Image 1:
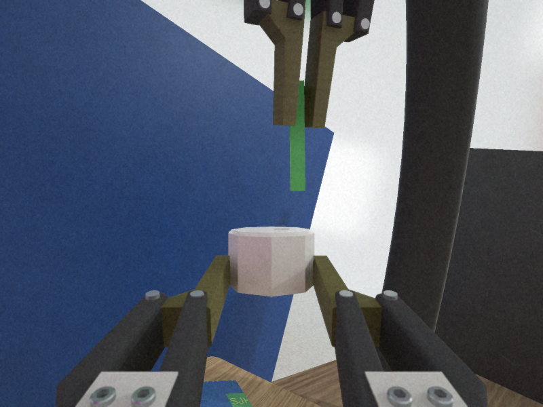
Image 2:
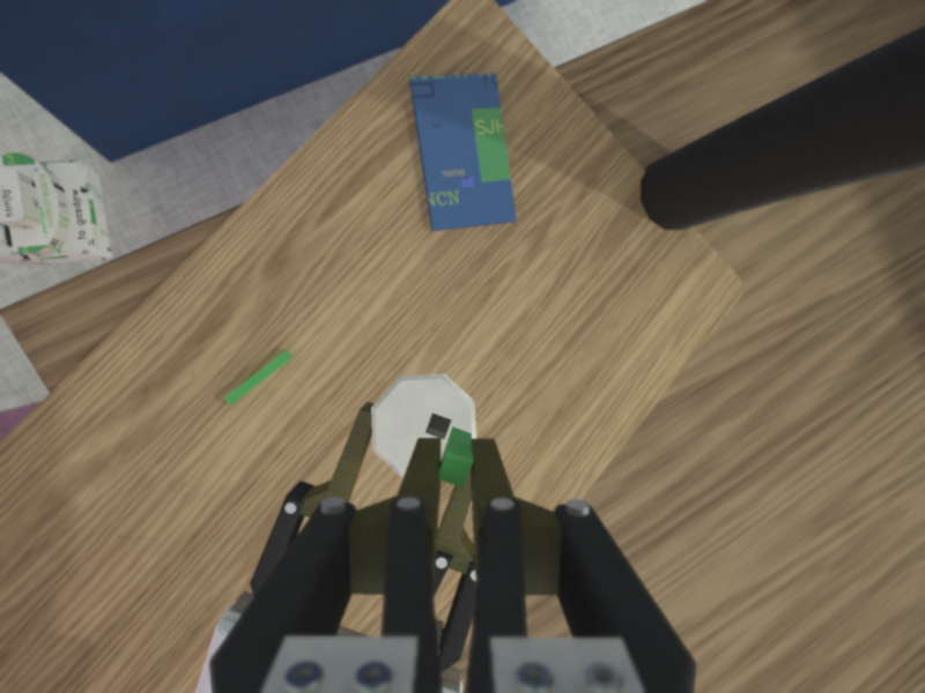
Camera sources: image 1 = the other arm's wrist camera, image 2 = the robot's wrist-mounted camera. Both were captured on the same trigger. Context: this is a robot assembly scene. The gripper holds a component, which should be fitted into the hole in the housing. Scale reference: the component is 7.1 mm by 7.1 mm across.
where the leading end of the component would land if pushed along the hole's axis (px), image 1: (297, 229)
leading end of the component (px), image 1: (297, 190)
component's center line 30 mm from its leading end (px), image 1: (296, 131)
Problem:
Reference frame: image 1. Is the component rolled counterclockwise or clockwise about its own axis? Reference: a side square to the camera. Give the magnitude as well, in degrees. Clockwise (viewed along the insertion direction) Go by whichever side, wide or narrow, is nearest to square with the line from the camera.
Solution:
Can't tell exactly from this view: somewhere between 17° clockwise and 17° counterclockwise. I'd look again from closer, or from another side.
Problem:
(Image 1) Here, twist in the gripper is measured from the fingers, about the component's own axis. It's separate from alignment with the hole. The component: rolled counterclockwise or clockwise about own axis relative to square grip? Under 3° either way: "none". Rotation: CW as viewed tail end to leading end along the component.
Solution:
clockwise
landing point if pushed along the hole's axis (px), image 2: (458, 433)
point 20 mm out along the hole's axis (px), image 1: (281, 189)
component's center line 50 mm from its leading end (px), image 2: (455, 466)
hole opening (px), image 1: (281, 229)
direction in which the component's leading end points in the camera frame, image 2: [0.01, 0.03, 1.00]
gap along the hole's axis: 19.3 mm
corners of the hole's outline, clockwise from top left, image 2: (432, 412), (452, 419), (444, 439), (424, 432)
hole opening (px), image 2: (438, 426)
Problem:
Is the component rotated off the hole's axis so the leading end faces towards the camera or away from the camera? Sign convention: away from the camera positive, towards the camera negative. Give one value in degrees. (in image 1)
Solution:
1
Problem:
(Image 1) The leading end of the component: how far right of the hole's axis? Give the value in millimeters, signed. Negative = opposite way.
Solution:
8.0
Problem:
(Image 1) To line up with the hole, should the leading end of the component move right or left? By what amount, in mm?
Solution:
left, 8.0 mm
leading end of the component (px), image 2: (458, 439)
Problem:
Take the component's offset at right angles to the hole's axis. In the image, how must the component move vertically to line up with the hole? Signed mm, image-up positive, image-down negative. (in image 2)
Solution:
+2.7 mm
